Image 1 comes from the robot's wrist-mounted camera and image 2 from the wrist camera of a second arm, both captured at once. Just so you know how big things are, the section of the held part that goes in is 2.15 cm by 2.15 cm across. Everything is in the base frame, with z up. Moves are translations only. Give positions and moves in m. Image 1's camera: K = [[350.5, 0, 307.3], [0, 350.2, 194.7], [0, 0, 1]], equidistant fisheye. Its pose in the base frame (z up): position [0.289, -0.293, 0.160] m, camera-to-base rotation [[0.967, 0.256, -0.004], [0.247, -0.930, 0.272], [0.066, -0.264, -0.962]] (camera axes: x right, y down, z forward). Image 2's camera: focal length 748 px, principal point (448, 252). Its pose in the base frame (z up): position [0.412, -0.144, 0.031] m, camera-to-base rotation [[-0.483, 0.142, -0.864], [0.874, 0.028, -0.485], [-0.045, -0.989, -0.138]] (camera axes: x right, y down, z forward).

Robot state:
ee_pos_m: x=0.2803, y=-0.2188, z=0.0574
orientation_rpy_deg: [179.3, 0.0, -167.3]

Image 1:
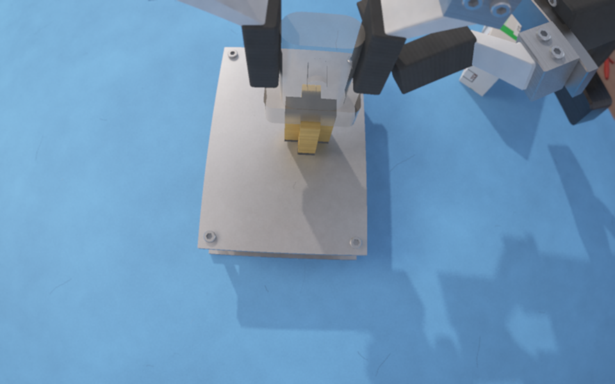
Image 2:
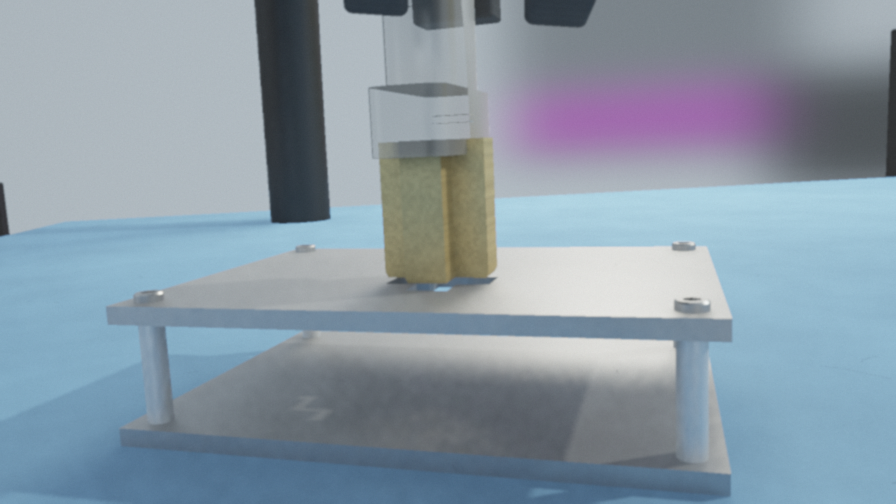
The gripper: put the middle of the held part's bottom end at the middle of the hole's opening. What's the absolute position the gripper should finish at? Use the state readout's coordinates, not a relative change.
x=0.2803, y=-0.2188, z=0.0561
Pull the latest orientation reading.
[179.3, 0.0, -167.3]
